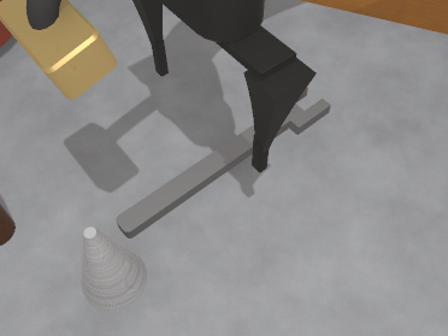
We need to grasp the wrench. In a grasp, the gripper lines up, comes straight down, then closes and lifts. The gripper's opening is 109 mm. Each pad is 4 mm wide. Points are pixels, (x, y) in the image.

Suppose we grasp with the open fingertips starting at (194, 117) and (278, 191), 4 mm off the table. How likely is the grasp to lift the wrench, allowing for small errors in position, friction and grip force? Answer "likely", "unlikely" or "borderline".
likely
